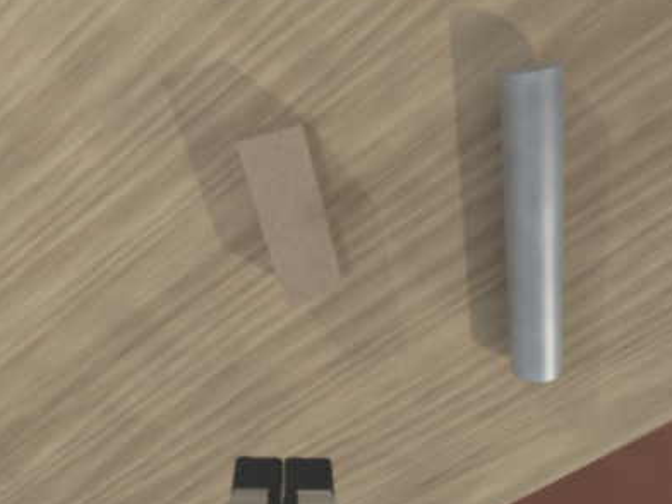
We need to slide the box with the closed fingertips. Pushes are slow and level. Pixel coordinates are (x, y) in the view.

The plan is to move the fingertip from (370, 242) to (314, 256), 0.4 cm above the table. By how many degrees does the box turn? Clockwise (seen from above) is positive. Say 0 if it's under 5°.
26
